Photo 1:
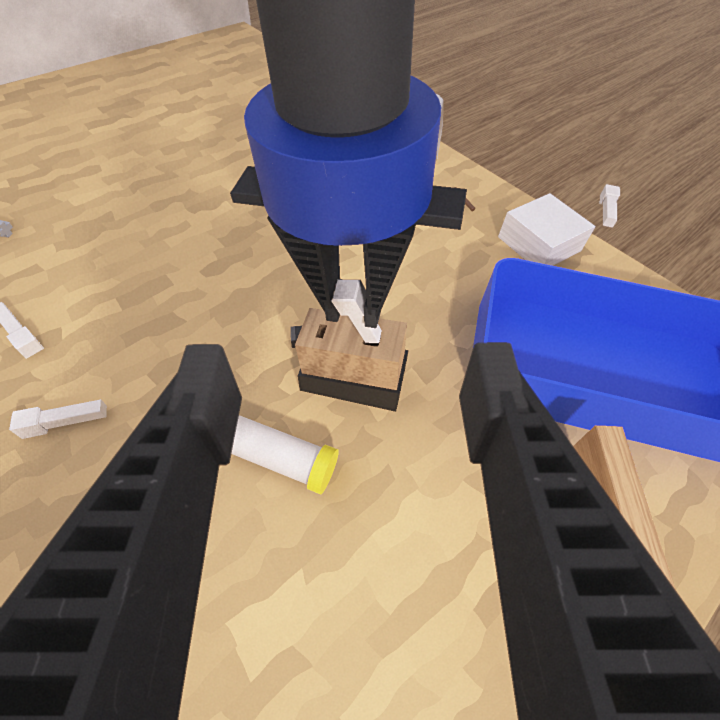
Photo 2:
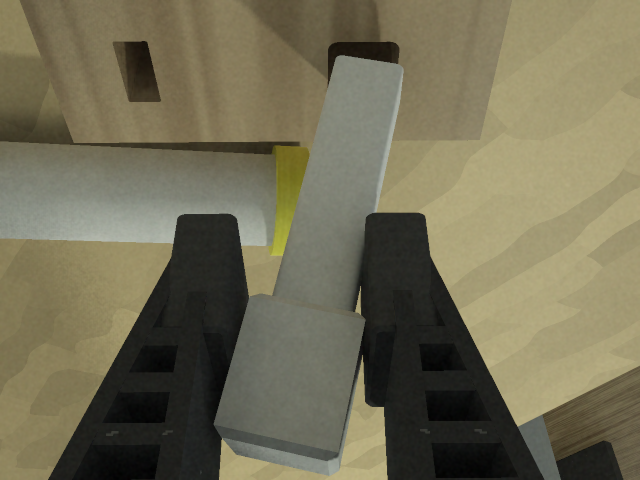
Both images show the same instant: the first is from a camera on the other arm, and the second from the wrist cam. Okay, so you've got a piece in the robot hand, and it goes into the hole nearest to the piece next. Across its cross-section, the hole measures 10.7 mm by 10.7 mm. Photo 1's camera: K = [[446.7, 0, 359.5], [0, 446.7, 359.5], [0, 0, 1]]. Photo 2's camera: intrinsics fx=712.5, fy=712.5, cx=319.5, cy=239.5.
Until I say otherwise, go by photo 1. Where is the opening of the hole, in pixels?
(371, 339)
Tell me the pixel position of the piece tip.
(373, 335)
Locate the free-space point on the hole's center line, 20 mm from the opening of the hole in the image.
(371, 319)
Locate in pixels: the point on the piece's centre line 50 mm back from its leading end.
(348, 295)
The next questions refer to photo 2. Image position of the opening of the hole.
(362, 71)
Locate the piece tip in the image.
(368, 81)
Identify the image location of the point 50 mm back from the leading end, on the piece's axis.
(289, 409)
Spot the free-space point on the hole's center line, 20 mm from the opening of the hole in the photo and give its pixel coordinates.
(368, 165)
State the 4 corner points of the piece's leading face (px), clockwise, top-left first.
(335, 54), (404, 64), (399, 107), (336, 96)
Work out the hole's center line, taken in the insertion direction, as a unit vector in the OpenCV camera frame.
[0.00, -0.78, 0.62]
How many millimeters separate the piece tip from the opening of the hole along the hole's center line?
3.1 mm
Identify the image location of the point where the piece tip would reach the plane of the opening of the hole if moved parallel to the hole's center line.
(367, 68)
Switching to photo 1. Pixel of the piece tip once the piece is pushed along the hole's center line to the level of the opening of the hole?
(373, 338)
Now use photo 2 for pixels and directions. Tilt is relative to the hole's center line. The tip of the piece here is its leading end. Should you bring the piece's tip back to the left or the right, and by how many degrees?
The left, 14°
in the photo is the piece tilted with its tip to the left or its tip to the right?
right
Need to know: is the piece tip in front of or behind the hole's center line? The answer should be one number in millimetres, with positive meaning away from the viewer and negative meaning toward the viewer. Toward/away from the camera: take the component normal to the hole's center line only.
-0.4
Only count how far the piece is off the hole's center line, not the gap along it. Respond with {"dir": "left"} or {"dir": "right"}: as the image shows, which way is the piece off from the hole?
{"dir": "right"}
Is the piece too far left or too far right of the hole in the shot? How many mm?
Right, 0.8 mm
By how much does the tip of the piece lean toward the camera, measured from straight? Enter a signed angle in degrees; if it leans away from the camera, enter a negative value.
12°
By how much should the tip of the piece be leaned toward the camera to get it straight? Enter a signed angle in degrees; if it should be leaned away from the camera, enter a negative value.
-12°
